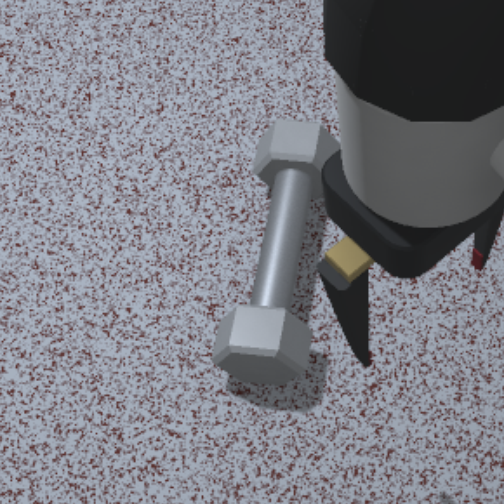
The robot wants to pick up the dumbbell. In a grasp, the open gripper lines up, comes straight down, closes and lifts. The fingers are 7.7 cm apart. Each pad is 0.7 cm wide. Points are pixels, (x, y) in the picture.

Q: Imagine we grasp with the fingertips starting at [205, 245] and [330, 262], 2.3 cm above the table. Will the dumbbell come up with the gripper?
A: Yes.
